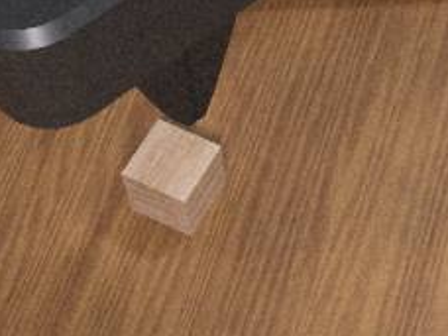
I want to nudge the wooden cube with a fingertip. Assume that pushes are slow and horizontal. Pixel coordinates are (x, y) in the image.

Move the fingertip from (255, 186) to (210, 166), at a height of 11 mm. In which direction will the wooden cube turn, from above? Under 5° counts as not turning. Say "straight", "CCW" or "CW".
CCW
